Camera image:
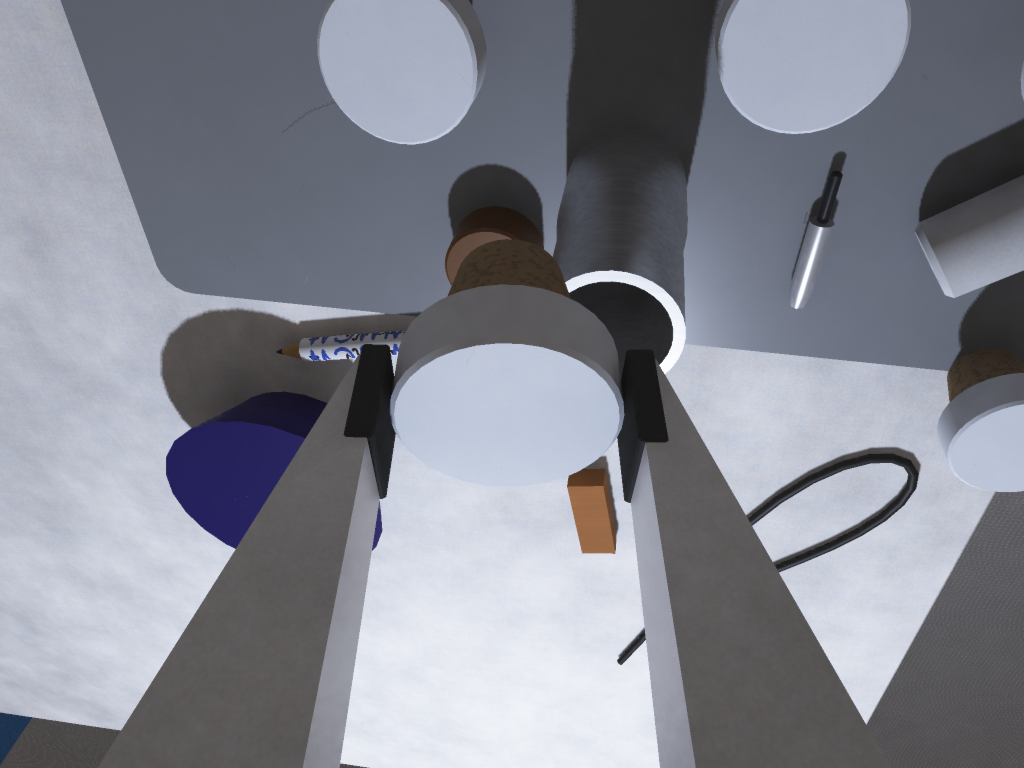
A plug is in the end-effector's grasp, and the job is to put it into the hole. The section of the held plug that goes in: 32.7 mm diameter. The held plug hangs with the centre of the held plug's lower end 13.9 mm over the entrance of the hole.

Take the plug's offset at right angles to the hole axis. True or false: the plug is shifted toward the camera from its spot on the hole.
True
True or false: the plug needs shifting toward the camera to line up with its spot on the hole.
False
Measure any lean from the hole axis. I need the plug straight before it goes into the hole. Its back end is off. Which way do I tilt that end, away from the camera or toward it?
Toward the camera.
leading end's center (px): [509, 282]
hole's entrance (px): [609, 334]
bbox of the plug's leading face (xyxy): [456, 239, 562, 321]
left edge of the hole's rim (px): [548, 322]
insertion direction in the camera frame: [0.15, -0.64, 0.75]
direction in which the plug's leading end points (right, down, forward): [0.00, -0.74, 0.68]
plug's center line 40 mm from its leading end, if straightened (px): [475, 393]
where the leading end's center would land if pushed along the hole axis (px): [519, 252]
